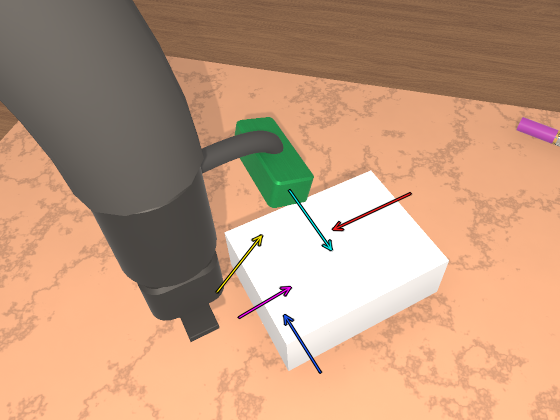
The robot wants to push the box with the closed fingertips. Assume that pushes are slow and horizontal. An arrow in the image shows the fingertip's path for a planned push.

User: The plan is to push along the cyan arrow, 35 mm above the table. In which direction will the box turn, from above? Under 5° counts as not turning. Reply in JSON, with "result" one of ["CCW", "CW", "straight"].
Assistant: {"result": "straight"}

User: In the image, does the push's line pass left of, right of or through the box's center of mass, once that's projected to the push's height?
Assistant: Through it

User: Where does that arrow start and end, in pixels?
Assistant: From [289, 190] to [331, 249]
